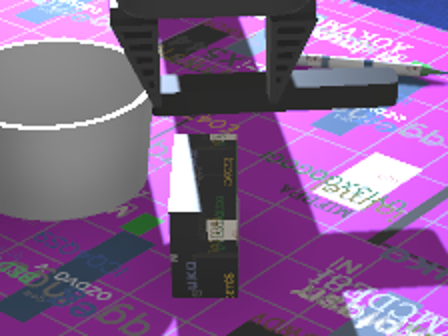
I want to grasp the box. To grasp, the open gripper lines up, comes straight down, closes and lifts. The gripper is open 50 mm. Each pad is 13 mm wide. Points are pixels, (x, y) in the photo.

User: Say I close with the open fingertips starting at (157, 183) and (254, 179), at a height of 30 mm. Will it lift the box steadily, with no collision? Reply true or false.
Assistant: true
